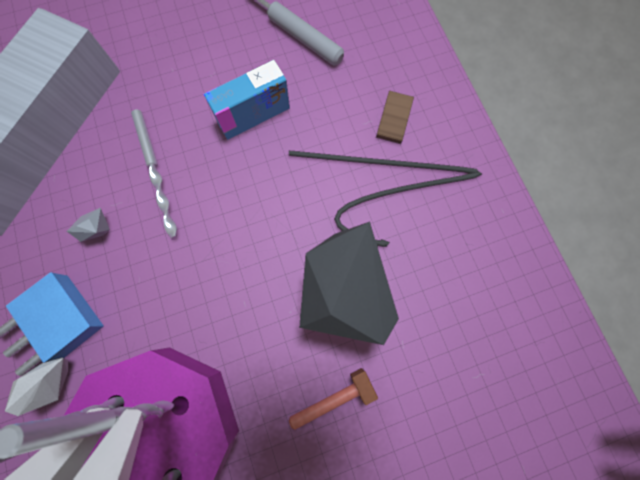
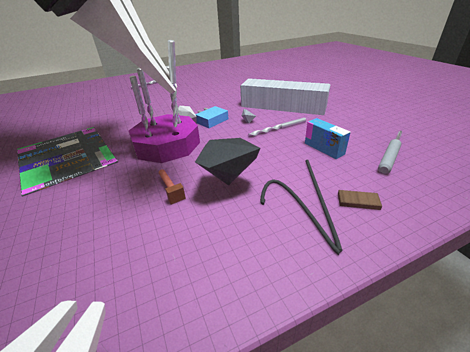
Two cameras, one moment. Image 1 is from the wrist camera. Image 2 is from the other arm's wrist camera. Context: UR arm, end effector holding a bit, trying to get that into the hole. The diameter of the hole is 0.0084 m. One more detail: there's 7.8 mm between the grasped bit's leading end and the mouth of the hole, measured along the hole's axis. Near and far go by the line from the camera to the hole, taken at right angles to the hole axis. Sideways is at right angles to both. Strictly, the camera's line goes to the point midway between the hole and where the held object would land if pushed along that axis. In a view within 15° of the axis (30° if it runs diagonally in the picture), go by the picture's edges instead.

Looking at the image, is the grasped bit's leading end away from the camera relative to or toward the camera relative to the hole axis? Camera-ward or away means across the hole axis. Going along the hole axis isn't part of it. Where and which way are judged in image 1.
Away

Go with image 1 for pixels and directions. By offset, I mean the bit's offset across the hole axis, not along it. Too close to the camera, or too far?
Too far.

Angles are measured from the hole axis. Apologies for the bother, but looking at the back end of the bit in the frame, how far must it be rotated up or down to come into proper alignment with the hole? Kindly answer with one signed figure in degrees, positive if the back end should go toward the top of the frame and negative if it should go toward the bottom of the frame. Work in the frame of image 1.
-7°

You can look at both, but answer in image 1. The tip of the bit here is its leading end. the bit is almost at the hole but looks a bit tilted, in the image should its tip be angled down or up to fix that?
its tip should be angled up.
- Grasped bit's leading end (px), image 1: (166, 407)
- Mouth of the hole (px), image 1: (179, 405)
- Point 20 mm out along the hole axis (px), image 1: (161, 417)
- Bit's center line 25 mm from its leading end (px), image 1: (139, 413)
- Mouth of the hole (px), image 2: (175, 133)
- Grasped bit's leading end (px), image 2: (175, 126)
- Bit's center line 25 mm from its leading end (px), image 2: (174, 104)
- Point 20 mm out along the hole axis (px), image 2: (172, 116)
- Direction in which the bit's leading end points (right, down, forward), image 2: [-0.09, 0.81, 0.58]
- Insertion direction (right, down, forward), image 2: [0.05, 0.80, 0.60]
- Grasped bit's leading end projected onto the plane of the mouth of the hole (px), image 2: (176, 132)
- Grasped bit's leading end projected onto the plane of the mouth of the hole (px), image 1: (173, 403)

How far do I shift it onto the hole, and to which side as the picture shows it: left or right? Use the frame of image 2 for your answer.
1 mm to the left
